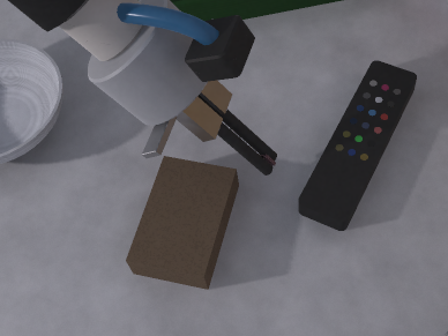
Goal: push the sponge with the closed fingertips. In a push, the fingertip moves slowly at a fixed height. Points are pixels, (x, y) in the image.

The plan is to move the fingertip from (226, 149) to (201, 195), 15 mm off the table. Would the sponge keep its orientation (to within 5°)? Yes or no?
Yes
